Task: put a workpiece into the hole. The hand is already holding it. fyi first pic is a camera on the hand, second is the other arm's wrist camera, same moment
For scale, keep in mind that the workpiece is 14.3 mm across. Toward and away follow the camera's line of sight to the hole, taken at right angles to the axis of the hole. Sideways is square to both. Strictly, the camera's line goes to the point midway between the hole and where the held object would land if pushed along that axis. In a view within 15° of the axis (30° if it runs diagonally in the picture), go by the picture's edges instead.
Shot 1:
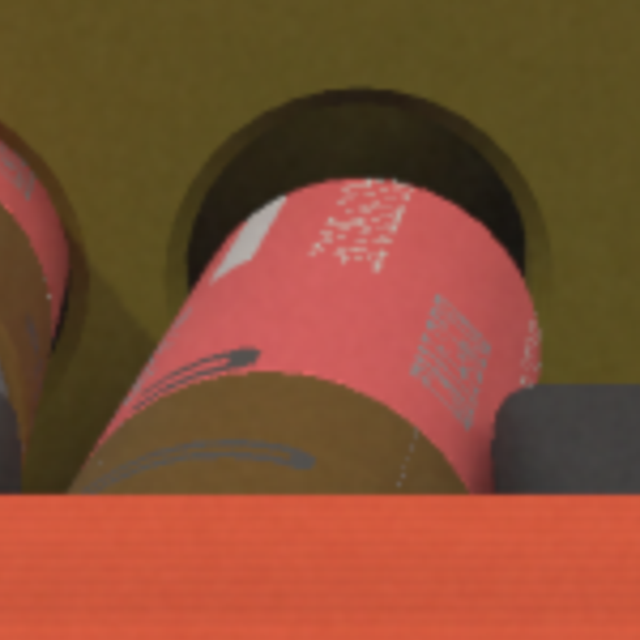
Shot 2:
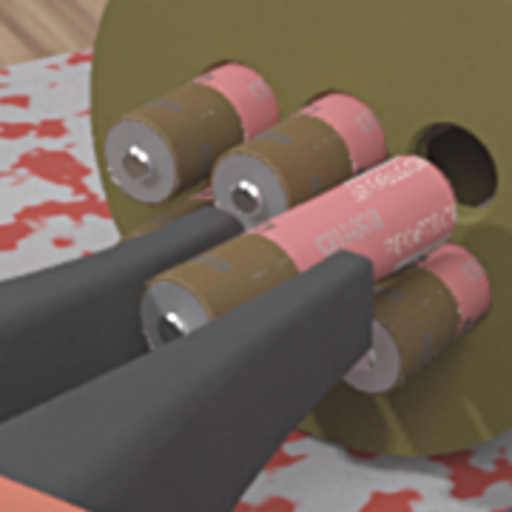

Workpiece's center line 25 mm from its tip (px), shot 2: [307, 260]
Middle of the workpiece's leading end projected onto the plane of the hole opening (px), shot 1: [357, 301]
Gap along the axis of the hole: 9.6 mm
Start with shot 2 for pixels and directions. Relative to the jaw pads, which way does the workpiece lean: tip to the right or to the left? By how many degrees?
7° right
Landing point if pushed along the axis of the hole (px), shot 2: [451, 178]
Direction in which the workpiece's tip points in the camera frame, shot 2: [0.54, -0.37, 0.75]
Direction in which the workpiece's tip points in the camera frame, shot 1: [0.12, -0.28, 0.95]
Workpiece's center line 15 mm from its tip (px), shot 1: [327, 444]
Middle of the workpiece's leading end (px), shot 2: [418, 201]
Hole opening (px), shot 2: [452, 173]
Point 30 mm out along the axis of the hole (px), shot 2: [343, 248]
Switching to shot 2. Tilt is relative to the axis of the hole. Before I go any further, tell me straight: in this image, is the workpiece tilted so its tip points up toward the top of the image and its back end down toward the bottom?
No
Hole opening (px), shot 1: [358, 280]
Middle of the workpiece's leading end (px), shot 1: [363, 352]
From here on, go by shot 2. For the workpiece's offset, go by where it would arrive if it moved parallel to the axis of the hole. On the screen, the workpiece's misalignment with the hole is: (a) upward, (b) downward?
(b) downward
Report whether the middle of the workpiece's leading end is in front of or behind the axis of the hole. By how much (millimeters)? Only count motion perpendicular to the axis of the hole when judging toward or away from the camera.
0.6 mm behind
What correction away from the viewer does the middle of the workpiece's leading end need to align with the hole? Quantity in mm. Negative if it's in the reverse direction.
-0.6
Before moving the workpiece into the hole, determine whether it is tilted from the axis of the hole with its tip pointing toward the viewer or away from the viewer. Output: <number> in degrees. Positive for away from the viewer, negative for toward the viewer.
-5
